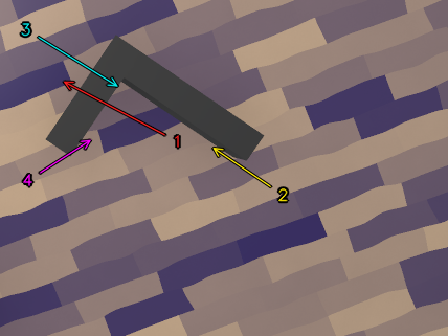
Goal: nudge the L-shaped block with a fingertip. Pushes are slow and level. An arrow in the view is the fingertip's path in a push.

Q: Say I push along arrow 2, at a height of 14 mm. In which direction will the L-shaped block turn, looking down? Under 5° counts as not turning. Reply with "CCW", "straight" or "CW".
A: straight
